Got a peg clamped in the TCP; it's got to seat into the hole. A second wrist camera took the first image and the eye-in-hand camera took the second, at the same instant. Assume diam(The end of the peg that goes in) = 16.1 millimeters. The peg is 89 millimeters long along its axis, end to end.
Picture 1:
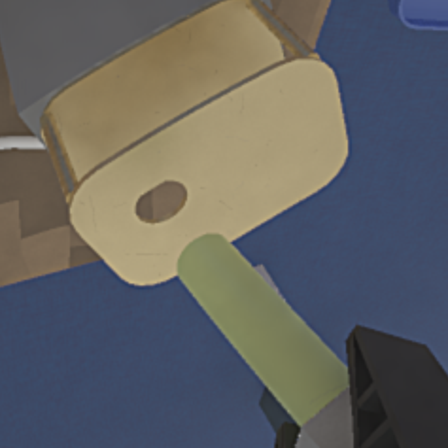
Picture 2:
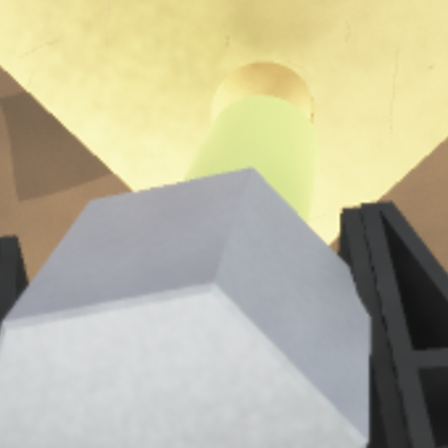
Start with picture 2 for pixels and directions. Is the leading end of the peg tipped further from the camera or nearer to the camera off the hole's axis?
Further

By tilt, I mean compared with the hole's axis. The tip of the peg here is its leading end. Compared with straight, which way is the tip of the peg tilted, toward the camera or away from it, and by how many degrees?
Away from the camera, 5.1°

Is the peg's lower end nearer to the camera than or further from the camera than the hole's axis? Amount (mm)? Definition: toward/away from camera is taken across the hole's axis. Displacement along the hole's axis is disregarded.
Nearer, 2 mm

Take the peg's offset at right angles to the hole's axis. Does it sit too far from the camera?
No.

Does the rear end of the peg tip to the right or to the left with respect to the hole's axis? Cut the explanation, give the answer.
Left
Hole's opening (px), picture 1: (161, 202)
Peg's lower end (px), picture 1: (203, 258)
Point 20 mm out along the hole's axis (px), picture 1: (187, 251)
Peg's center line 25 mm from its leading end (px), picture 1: (254, 318)
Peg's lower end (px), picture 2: (261, 151)
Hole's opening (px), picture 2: (262, 111)
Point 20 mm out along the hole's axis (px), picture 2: (275, 148)
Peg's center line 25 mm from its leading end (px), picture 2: (243, 206)
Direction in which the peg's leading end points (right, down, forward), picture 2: [0.15, -0.23, 0.96]
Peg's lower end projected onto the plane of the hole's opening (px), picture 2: (247, 103)
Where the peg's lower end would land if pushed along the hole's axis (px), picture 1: (168, 196)

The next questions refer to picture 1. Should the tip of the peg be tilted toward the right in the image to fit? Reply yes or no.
yes

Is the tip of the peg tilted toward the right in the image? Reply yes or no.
no
